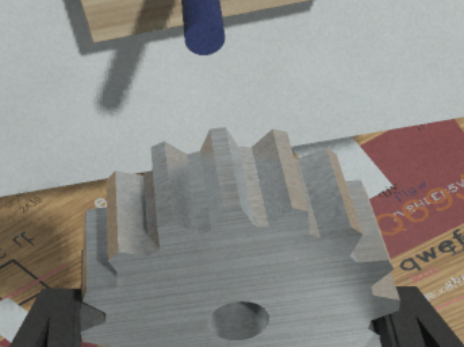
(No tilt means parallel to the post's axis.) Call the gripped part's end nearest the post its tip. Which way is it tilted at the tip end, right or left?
left
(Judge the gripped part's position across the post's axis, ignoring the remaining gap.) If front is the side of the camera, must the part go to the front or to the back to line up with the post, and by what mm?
To the front, 4.3 mm.
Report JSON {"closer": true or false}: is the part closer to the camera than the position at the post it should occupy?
{"closer": false}
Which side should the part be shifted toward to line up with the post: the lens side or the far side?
the lens side
